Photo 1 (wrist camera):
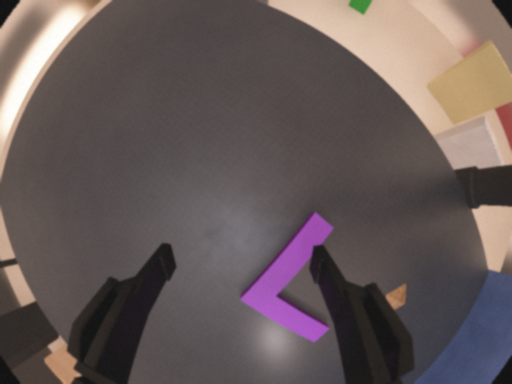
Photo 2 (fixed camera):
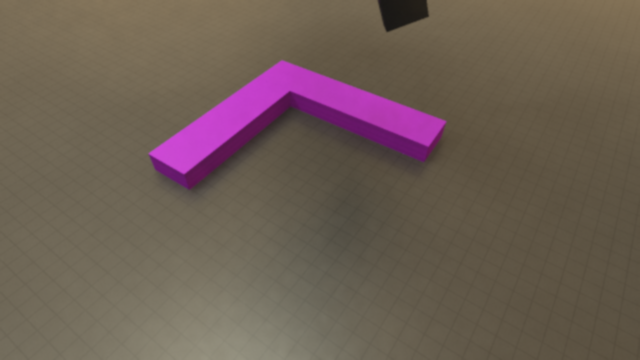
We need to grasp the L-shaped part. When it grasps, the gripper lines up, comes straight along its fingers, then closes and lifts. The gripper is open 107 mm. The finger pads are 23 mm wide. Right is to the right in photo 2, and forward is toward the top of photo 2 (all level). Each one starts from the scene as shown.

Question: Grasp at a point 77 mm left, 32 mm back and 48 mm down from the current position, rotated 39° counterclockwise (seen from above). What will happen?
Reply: The fingers miss it, and close on air.

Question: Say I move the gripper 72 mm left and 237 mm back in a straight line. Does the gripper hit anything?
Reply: No
